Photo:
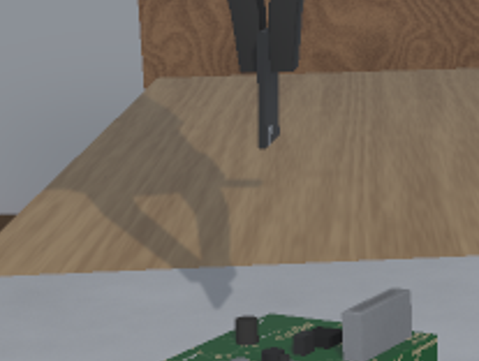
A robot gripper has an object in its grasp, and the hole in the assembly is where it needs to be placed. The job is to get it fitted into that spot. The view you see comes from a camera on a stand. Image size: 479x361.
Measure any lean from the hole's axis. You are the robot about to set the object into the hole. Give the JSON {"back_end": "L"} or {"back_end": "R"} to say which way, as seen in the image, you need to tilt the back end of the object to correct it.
{"back_end": "L"}

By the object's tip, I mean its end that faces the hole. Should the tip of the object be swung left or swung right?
It should be swung right.

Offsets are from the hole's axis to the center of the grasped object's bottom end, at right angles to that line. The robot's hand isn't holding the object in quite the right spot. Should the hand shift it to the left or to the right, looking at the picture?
It should shift it to the right.

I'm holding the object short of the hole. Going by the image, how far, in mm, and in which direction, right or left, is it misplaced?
28.5 mm, left

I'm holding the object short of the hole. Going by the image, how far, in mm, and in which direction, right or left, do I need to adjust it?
28.5 mm, right

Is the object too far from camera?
Yes

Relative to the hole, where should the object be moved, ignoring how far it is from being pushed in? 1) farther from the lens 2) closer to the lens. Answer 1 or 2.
2

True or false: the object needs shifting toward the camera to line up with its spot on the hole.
True
